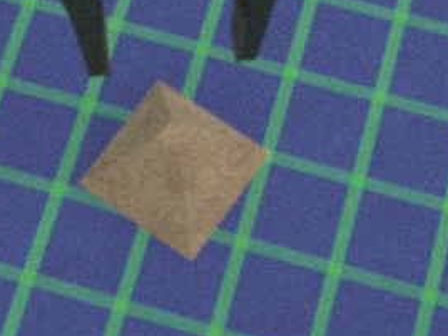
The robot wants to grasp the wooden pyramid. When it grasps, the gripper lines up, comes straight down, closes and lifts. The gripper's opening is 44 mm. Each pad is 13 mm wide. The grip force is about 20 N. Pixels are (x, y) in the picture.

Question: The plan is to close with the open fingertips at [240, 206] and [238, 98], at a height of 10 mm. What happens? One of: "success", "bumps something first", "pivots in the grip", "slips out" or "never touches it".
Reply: slips out
